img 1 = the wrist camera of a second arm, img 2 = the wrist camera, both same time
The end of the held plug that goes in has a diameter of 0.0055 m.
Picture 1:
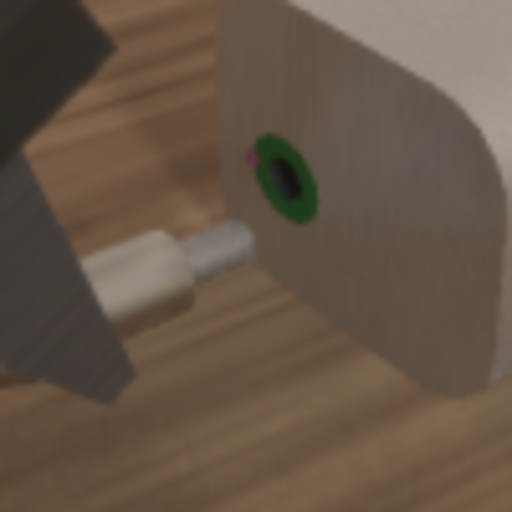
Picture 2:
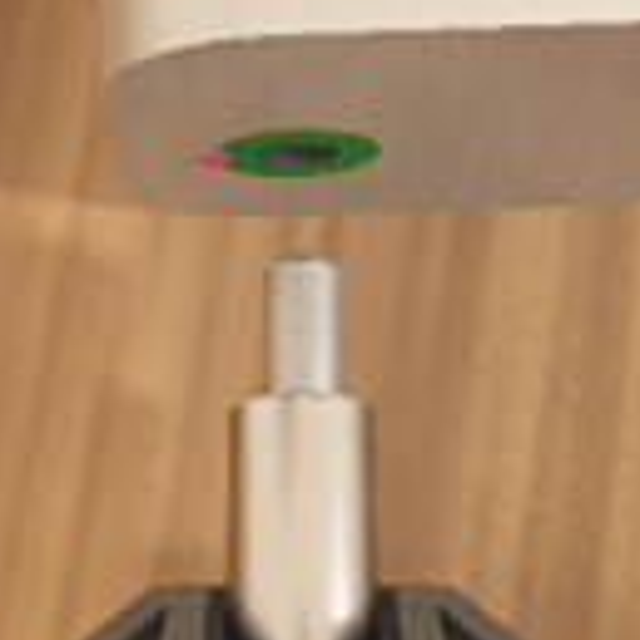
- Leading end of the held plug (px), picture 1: [244, 238]
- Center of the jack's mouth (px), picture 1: [285, 179]
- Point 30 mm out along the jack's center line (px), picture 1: [74, 294]
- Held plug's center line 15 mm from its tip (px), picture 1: [138, 284]
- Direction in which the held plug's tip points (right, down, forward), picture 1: [0.73, -0.31, 0.61]
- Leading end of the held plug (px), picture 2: [302, 262]
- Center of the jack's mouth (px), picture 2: [296, 153]
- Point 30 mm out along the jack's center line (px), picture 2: [314, 594]
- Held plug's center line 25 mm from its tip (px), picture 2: [302, 620]
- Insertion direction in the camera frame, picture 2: [-0.04, -0.96, 0.29]
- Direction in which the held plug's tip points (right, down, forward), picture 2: [0.00, -0.93, 0.37]
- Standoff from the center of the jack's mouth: 6.5 mm
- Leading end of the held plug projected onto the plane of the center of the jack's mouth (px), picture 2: [299, 174]
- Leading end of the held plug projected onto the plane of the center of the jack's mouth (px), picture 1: [286, 215]
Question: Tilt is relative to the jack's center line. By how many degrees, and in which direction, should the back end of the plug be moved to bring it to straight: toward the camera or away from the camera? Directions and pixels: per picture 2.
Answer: 5°, away from the camera
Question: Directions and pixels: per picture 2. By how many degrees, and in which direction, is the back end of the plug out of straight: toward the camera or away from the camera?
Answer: 5°, toward the camera
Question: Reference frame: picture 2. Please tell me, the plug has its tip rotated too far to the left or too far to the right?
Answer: Too far to the right.
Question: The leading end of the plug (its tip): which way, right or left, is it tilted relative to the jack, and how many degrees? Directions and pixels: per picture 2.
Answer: Right, 2°
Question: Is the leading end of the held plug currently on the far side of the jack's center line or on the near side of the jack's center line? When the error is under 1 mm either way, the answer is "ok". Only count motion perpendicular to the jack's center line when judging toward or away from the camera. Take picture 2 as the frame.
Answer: Far side
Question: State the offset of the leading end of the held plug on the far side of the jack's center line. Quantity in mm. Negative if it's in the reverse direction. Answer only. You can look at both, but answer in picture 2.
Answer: 5.2
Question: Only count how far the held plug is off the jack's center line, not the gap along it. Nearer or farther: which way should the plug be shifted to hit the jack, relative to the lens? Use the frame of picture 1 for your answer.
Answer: Nearer
